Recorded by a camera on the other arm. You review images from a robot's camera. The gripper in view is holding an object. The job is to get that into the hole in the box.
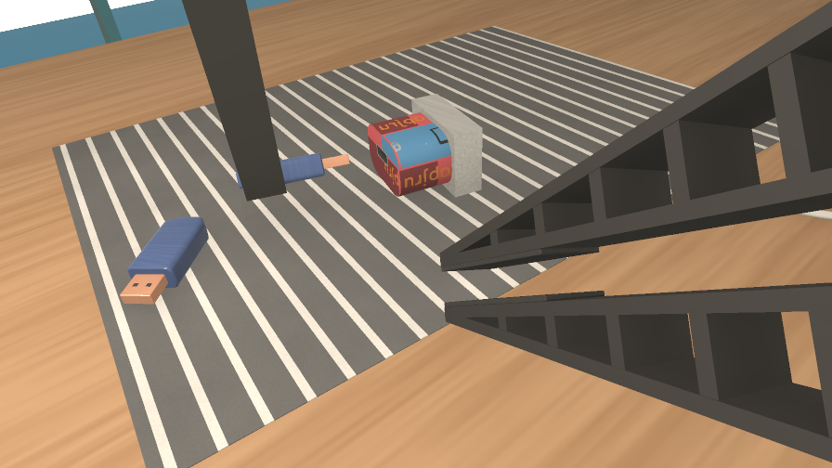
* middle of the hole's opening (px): (382, 154)
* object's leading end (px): (347, 159)
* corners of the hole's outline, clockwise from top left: (376, 144), (386, 155), (387, 165), (377, 154)
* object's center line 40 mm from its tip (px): (258, 176)
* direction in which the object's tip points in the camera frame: [0.95, -0.22, 0.21]
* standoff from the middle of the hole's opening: 16.4 mm
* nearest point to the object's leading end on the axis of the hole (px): (348, 163)
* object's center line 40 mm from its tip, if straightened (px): (260, 181)
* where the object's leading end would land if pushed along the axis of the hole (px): (380, 150)
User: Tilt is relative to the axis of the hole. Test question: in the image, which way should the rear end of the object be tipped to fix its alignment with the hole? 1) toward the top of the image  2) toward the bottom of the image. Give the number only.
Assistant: 2
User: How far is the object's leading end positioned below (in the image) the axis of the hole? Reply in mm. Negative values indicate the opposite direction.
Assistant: -2.1
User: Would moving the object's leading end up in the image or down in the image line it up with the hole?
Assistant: down
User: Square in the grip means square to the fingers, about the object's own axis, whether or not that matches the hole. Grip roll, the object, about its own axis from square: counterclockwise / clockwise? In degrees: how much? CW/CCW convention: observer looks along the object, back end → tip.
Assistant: counterclockwise, 27 degrees
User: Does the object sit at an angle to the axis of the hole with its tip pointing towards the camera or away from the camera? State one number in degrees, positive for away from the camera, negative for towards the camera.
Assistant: -6
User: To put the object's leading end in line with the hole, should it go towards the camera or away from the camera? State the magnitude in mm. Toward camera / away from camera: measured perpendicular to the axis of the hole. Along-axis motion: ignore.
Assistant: towards, 0.2 mm
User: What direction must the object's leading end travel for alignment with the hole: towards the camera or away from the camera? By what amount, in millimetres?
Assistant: towards, 0.2 mm
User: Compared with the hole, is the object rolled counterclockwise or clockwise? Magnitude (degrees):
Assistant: counterclockwise, 27 degrees
